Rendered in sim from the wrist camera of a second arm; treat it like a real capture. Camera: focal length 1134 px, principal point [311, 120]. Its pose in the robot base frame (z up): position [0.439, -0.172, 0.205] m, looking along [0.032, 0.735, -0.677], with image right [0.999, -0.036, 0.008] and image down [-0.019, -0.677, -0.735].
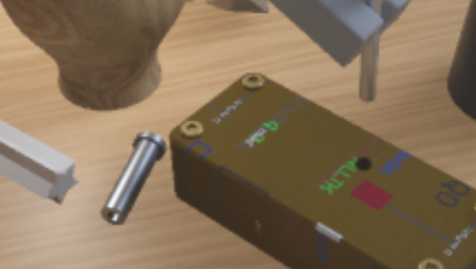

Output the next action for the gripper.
It's lined up and straight, so slide it straight in.
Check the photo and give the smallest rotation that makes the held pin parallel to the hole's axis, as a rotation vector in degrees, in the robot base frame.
[0, 0, 0]
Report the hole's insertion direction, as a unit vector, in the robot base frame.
[0.00, 0.00, -1.00]
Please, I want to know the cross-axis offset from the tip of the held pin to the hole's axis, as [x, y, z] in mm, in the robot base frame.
[0.0, 0.1, 0.0]
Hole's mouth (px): [363, 163]
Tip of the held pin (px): [367, 97]
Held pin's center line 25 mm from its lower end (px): [371, 14]
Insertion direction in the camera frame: [-0.01, 0.74, 0.68]
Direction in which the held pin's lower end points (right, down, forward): [-0.01, 0.74, 0.68]
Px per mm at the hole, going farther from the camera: 2.8
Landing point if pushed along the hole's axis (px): [363, 164]
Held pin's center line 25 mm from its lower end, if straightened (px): [372, 14]
